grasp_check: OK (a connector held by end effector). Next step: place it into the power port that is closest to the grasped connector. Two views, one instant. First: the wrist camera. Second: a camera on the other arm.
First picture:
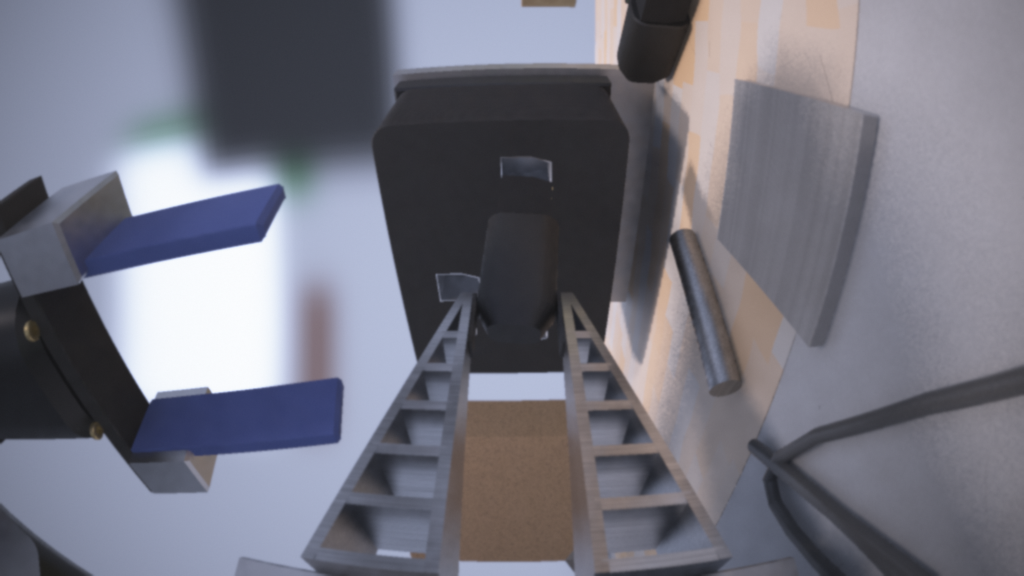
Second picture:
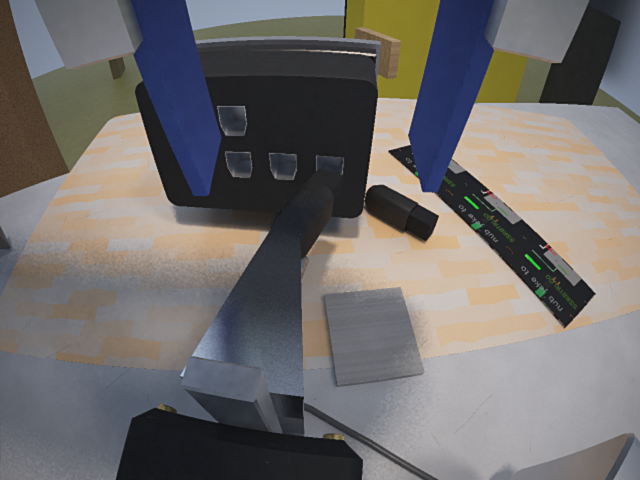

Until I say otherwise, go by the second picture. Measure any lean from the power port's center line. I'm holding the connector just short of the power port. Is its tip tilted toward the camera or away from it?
Away from the camera.
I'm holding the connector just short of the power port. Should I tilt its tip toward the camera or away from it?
Toward the camera.
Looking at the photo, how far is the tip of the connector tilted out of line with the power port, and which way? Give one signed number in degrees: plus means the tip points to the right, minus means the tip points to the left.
18°
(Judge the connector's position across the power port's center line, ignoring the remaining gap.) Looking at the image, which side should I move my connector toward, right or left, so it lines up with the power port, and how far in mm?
Left, 1.1 mm
